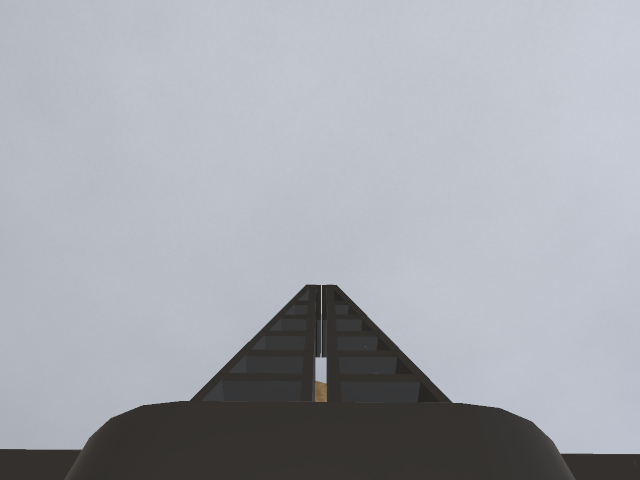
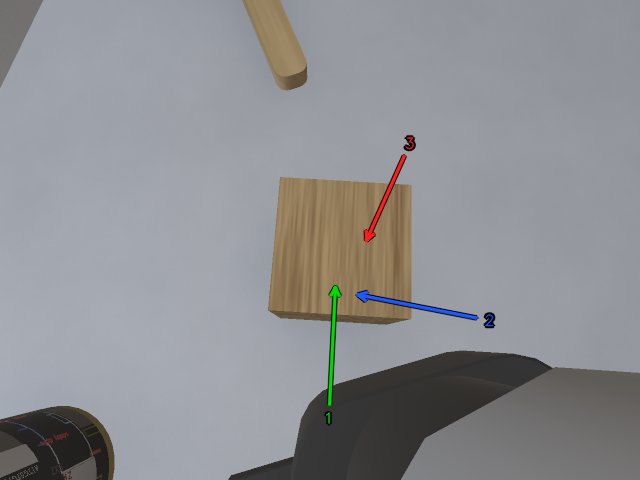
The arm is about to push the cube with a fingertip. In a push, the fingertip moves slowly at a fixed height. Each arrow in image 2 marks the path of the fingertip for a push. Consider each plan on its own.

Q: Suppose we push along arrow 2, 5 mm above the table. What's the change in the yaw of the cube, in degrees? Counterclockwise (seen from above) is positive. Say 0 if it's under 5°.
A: -26

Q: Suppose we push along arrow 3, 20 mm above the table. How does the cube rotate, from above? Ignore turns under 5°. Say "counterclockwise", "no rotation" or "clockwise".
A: clockwise

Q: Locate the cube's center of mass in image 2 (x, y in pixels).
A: (338, 258)
